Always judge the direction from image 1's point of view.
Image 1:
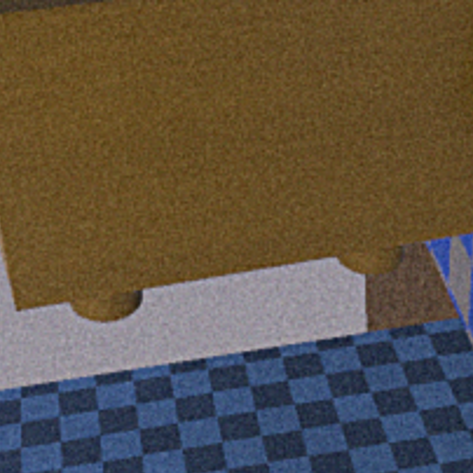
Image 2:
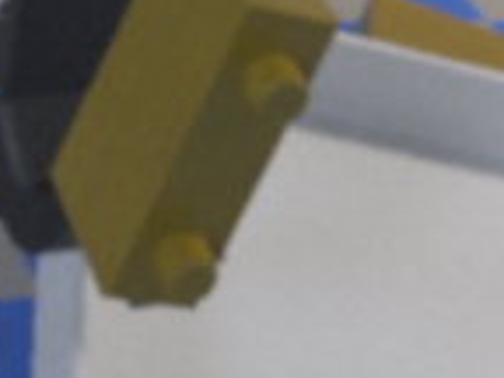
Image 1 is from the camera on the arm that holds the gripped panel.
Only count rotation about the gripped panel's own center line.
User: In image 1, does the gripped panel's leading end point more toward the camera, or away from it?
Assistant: away
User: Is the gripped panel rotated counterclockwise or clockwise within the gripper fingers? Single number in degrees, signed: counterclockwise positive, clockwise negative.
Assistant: 16
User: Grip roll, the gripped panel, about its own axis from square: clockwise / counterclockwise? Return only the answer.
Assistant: counterclockwise
